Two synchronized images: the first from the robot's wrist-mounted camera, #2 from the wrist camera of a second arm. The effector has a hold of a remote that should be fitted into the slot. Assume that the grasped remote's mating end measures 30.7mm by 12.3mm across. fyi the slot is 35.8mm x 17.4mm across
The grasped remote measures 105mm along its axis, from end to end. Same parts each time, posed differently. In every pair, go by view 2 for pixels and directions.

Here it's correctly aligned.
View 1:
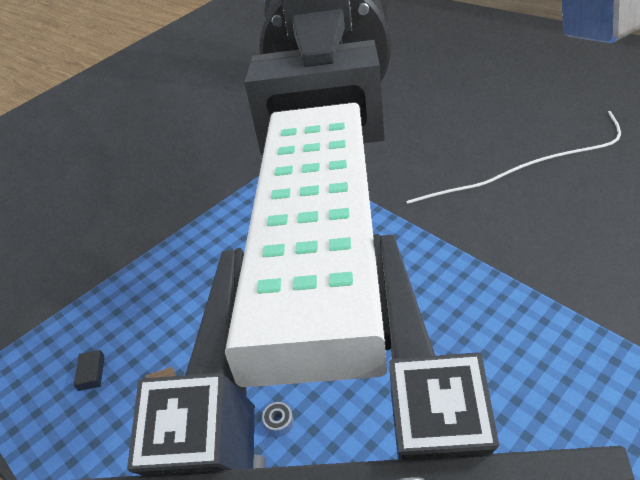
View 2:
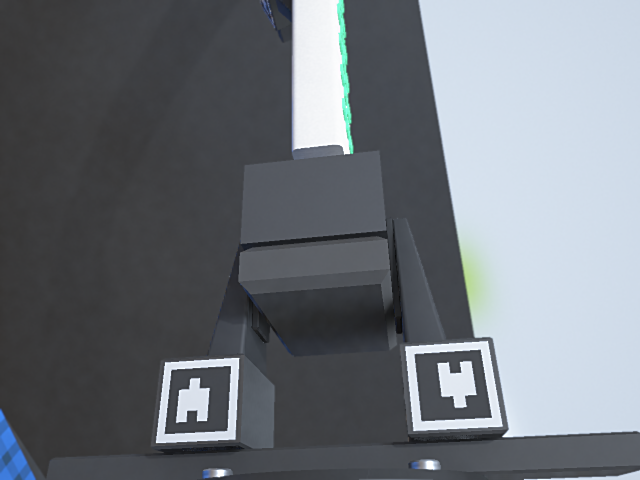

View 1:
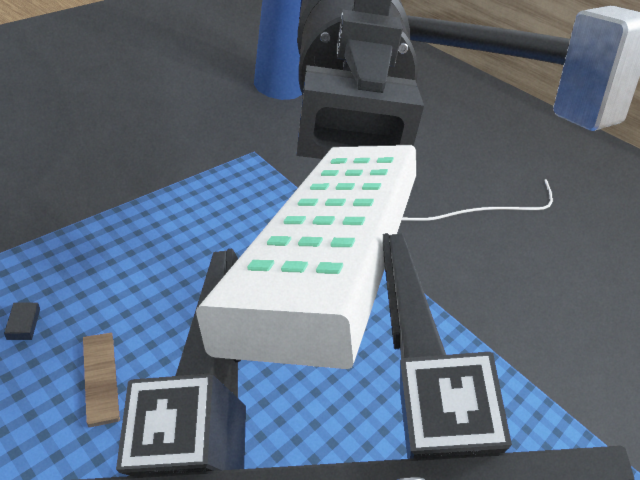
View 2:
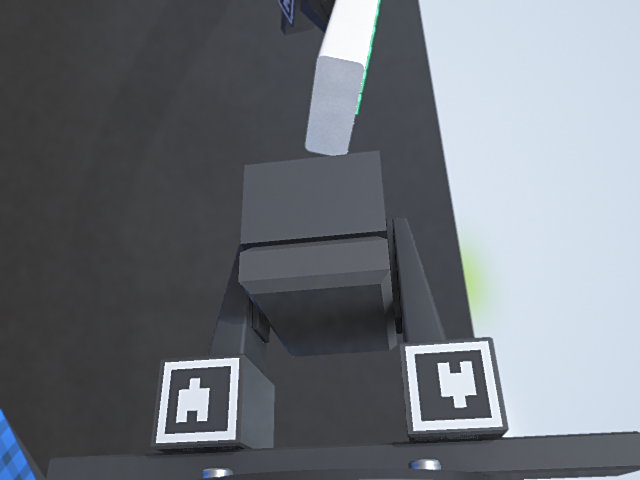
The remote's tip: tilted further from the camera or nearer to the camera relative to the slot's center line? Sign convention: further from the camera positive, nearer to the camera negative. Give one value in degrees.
-15
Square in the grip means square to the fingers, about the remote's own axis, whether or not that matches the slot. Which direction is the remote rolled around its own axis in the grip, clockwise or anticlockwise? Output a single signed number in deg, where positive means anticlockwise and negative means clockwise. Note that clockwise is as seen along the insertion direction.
-1
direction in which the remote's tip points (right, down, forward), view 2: [-0.15, 0.73, -0.67]

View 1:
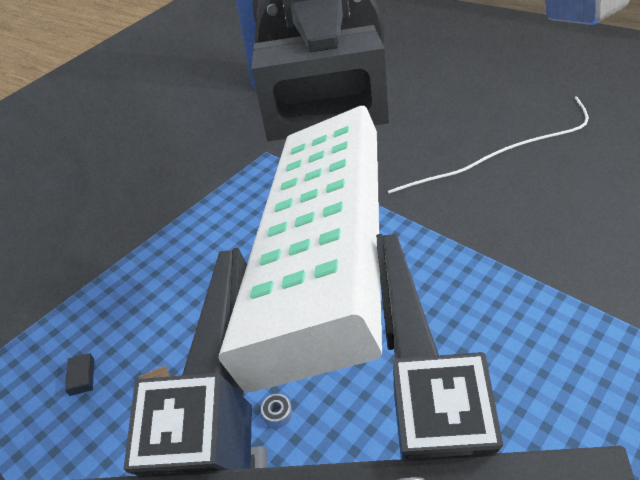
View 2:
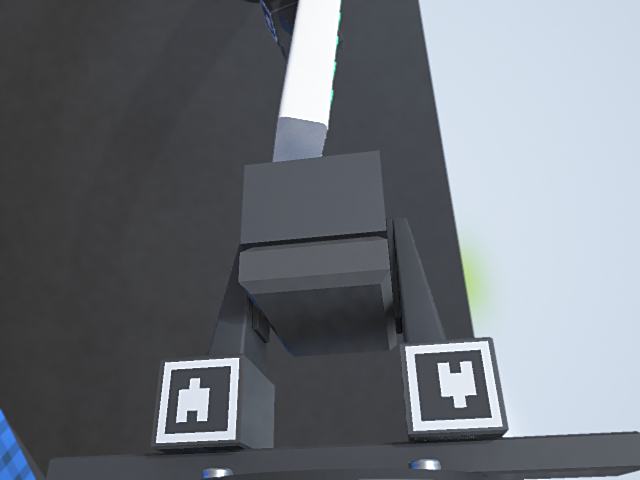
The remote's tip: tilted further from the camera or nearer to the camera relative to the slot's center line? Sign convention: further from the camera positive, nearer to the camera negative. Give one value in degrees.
-7
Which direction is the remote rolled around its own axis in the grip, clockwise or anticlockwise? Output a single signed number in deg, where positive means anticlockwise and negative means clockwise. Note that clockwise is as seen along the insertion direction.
17
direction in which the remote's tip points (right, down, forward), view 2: [-0.08, 0.82, -0.57]

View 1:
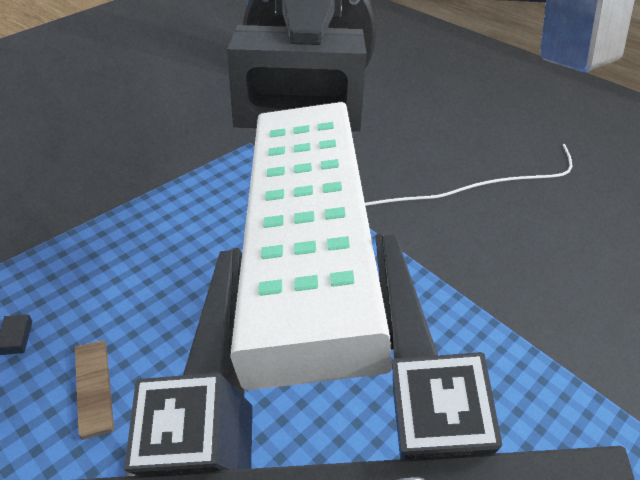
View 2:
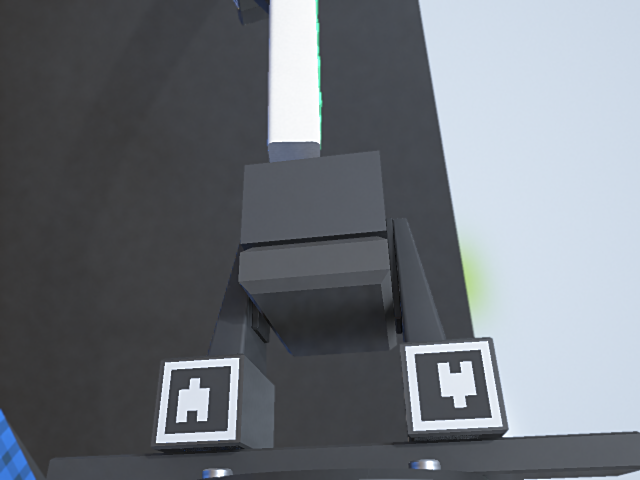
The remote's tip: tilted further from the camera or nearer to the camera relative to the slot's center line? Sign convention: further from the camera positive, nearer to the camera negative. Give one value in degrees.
3
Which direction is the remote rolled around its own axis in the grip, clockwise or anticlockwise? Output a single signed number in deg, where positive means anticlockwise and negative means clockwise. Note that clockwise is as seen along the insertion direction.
0
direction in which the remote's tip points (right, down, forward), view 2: [0.03, 0.91, -0.42]

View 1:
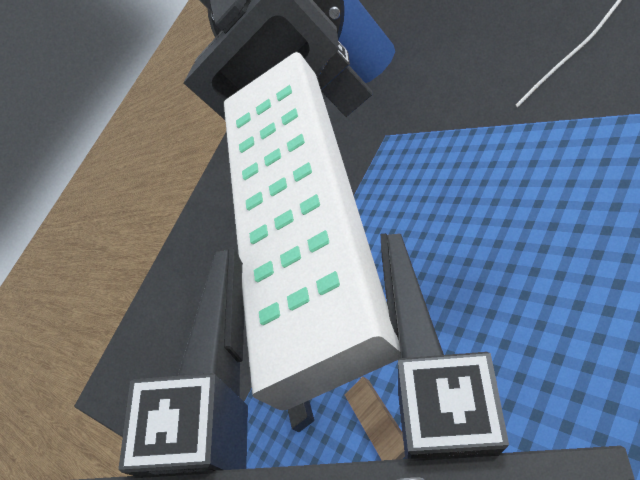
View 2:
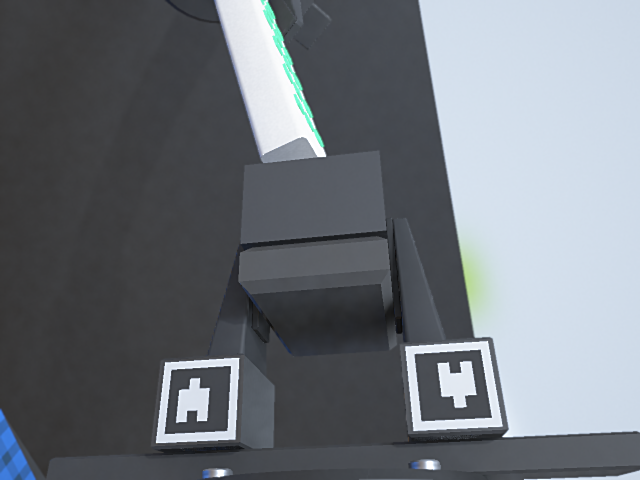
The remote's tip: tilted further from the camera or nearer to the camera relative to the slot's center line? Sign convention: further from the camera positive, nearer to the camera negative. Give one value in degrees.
-3
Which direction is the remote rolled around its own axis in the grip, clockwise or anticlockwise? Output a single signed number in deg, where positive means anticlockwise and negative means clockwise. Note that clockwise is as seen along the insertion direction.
24
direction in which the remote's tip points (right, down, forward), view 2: [0.28, 0.82, -0.50]

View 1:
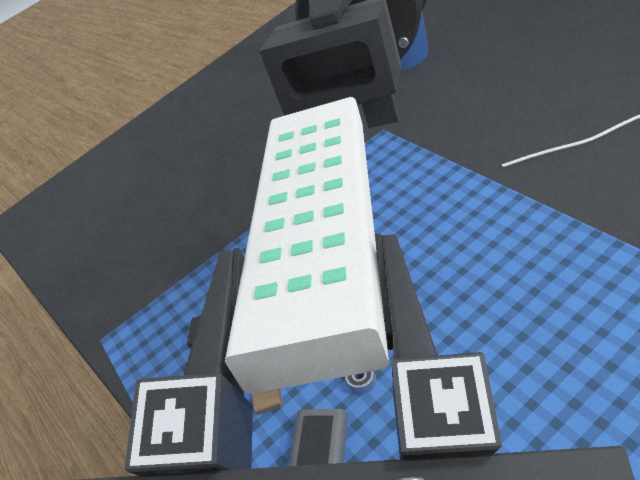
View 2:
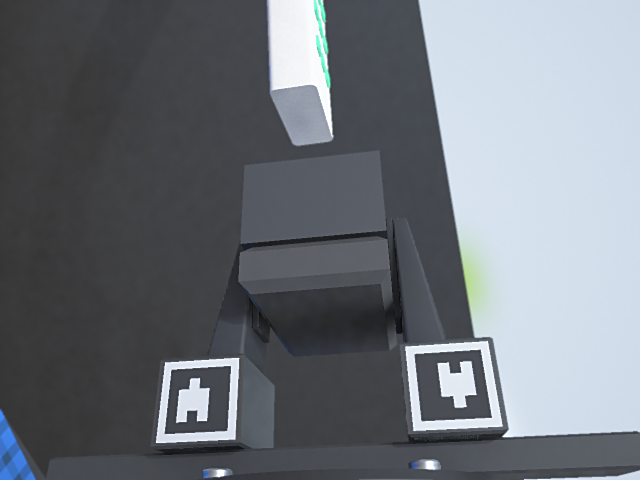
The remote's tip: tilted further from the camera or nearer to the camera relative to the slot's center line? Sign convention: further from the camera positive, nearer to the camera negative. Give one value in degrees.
10
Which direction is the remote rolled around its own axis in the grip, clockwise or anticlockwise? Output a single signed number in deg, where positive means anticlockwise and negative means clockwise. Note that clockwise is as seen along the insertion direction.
10
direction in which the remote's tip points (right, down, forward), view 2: [0.06, 0.95, -0.31]
